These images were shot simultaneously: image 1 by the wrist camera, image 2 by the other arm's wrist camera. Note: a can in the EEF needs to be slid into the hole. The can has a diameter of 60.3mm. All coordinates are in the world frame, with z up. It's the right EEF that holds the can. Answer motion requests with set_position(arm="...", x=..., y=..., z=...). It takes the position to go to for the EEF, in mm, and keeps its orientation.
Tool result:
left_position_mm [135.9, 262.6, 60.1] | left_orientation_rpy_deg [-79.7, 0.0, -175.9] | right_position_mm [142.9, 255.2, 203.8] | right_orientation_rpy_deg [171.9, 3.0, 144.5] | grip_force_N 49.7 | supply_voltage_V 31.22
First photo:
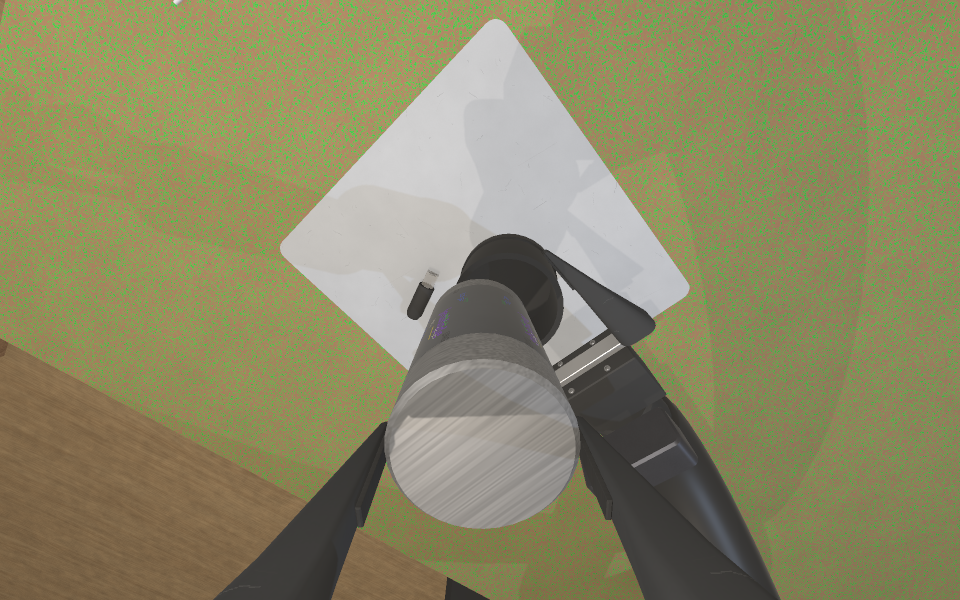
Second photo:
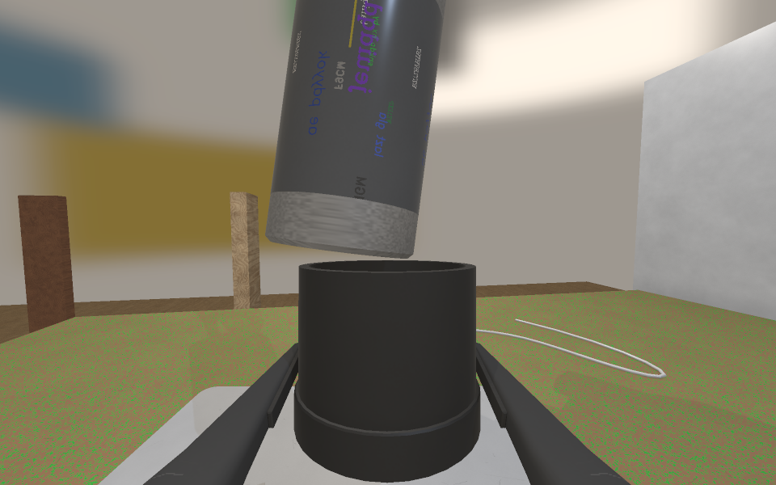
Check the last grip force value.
49.7 N
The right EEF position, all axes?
[142.9, 255.2, 203.8]
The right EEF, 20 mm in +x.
set_position(arm="right", x=162.9, y=255.2, z=203.8)
